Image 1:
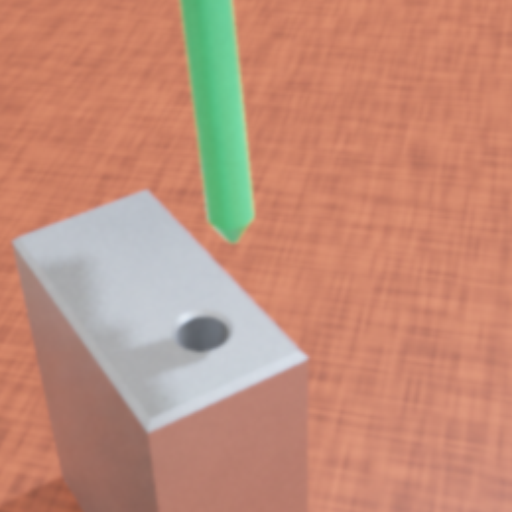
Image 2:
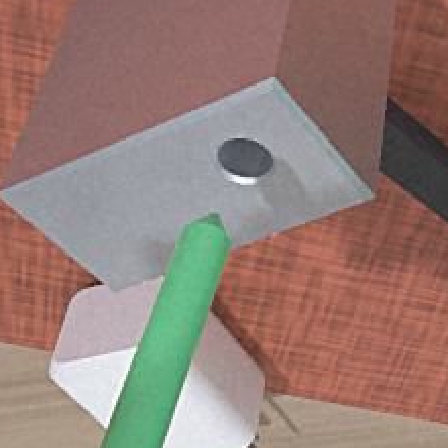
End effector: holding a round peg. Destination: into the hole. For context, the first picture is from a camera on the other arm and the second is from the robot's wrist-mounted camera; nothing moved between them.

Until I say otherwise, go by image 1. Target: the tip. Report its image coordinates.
[233, 240]

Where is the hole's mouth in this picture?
[202, 330]

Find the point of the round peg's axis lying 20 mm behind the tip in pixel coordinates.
[217, 97]

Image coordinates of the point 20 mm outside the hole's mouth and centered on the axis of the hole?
[192, 211]

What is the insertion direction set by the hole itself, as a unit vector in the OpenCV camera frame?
[0.06, 0.80, 0.60]

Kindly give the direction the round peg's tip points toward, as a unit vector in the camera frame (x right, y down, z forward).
[0.11, 0.85, 0.51]

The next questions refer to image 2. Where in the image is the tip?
[214, 216]

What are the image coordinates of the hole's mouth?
[244, 161]

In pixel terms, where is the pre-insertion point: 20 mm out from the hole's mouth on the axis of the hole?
[218, 277]

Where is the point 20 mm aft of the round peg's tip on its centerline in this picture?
[165, 353]

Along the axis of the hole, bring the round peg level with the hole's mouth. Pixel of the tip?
[233, 134]

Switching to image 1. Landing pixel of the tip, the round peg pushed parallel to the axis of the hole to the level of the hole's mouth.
[238, 324]

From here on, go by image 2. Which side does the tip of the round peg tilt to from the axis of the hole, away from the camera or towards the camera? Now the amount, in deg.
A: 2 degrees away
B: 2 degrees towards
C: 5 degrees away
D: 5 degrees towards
D

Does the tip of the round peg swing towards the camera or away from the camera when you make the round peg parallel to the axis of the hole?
Away

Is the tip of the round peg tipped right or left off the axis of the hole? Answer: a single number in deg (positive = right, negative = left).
+5

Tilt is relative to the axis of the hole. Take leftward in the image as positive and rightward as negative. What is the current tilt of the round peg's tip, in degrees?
-5°

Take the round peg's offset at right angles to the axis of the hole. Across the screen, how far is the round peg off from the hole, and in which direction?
2.1 mm to the left

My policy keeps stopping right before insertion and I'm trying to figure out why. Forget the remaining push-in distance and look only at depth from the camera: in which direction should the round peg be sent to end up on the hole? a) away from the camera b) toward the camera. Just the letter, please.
a

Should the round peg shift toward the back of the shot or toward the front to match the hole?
Toward the back

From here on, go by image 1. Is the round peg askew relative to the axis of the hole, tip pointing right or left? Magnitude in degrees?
3 degrees right

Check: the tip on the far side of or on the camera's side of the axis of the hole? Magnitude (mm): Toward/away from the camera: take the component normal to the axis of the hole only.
0.6 mm to the far side

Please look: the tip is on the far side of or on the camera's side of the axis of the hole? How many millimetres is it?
0.6 mm to the far side
